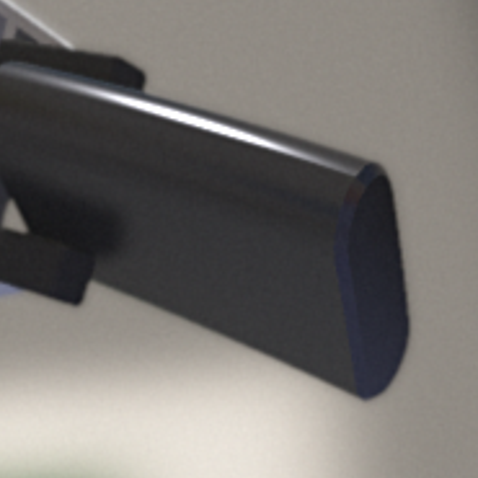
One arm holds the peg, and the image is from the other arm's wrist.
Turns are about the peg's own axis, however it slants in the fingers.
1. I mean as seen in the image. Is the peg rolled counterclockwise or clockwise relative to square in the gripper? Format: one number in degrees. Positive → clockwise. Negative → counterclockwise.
32
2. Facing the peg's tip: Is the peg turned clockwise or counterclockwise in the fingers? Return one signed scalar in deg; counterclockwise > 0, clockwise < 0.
-32
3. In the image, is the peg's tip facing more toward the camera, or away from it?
toward
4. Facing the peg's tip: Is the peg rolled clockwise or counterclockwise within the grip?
clockwise
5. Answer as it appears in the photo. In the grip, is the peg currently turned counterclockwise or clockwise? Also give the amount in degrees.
clockwise, 32°
